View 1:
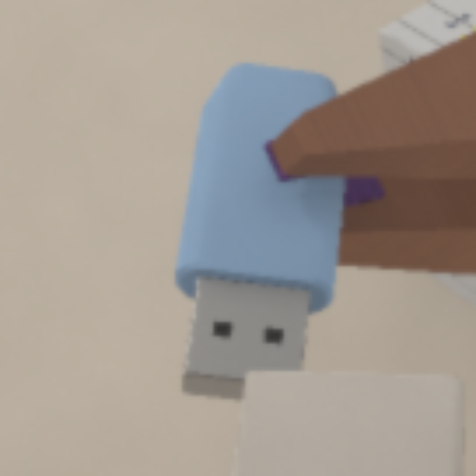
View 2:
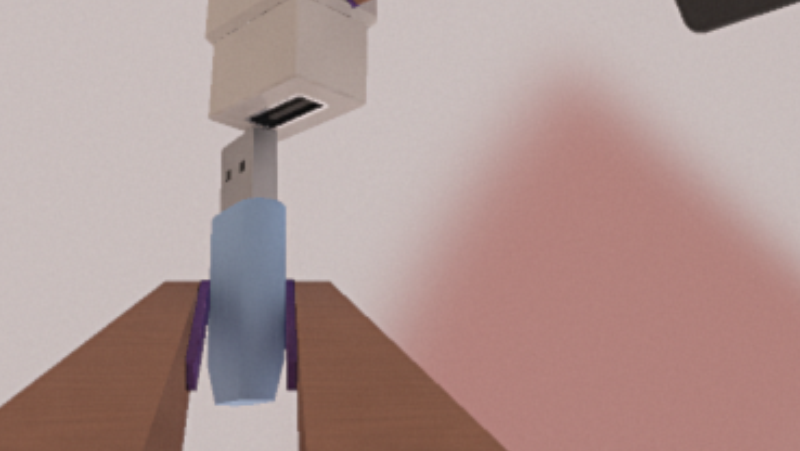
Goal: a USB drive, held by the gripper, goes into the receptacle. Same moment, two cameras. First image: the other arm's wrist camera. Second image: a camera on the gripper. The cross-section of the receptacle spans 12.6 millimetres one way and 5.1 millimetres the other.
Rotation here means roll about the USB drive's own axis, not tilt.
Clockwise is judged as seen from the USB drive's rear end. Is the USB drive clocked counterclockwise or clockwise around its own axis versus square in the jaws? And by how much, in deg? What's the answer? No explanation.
Clockwise, 27°
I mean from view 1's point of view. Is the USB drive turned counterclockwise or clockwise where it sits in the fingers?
Counterclockwise
